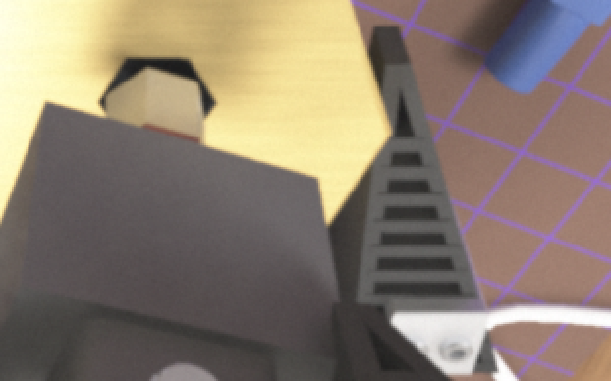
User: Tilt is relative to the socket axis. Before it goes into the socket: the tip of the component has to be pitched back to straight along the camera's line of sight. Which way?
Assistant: Away from the lens
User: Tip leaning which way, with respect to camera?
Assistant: Toward the camera.
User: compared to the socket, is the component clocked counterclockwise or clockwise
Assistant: clockwise
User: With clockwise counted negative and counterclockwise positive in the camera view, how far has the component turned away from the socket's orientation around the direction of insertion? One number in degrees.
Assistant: -20.0°
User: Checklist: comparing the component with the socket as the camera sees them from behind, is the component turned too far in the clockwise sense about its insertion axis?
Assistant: Yes
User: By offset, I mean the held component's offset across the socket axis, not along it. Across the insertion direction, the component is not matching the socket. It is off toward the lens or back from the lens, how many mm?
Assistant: Toward the lens, 2.1 mm.
